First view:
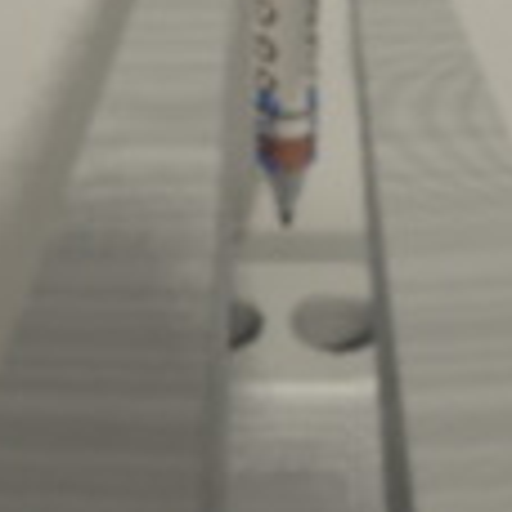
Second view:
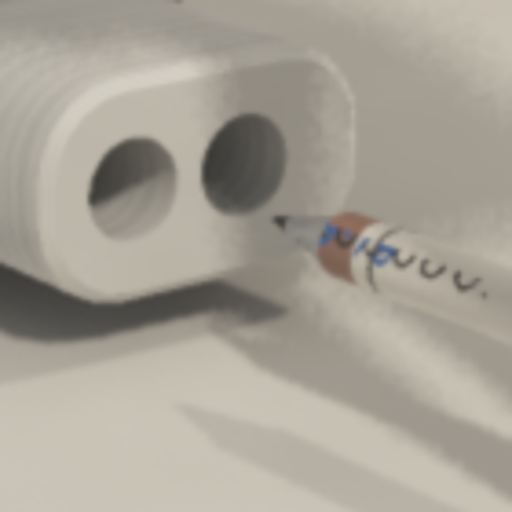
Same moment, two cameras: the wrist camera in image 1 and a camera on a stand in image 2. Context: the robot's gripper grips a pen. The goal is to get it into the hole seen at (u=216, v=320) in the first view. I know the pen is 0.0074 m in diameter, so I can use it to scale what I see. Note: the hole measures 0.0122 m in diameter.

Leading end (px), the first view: (286, 225)
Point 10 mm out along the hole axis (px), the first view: (215, 267)
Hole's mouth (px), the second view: (244, 165)
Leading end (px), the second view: (275, 219)
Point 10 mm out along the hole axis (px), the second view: (297, 186)
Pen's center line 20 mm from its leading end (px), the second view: (391, 261)
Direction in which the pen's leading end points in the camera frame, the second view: [-0.64, -0.27, 0.72]
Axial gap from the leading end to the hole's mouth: 1.7 cm
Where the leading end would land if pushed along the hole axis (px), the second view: (182, 182)
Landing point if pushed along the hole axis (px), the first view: (284, 319)

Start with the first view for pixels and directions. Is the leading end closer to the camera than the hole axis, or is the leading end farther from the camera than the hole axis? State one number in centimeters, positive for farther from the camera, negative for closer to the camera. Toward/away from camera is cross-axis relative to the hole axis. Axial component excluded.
0.0

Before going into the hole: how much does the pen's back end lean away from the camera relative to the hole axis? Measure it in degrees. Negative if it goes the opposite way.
-1

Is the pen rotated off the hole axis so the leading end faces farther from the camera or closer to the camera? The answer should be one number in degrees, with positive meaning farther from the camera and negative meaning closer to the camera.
1
